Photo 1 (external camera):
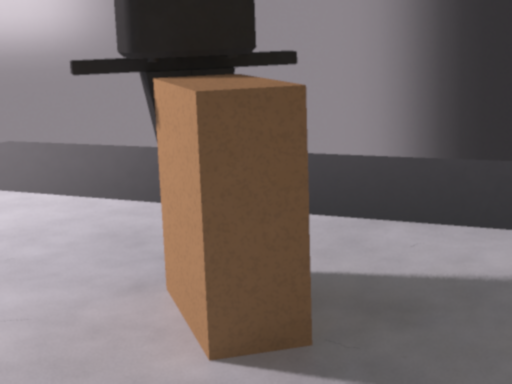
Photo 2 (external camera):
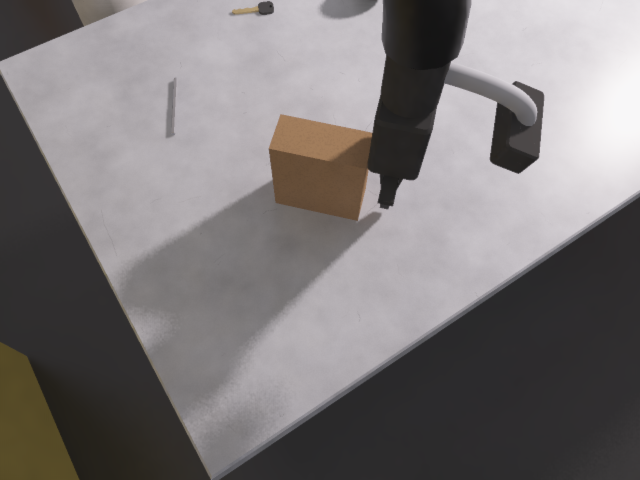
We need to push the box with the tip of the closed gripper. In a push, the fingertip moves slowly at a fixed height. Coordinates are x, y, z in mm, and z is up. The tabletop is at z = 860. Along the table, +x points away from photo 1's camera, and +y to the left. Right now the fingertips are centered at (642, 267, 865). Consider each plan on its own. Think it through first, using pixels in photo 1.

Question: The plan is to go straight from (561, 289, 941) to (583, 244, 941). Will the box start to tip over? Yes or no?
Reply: Center of mass: (226, 201)
Path: (105, 117) to (235, 106)
The push is 81 mm up, and the edge of the base is 19 mm past the center of mass.
Tipping takes table friction over about 0.2, and most tables have more.
Answer: Yes

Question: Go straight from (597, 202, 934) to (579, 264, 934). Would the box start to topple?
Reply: Center of mass: (226, 201)
Path: (344, 117) to (181, 128)
The push is 74 mm up, and the edge of the base is 19 mm past the center of mass.
Tipping takes table friction over about 0.3, and most tables have more.
Answer: Yes.
